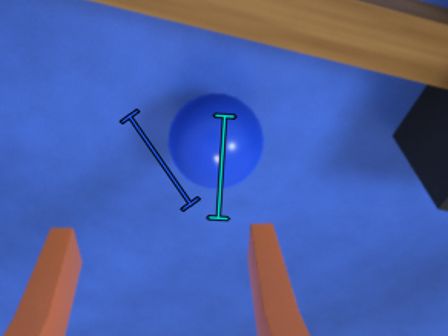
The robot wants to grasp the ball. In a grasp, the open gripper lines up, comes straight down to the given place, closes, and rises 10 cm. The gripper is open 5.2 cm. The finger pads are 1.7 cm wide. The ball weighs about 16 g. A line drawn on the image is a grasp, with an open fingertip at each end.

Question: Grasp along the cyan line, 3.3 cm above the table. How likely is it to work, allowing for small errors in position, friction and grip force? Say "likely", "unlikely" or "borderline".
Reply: unlikely
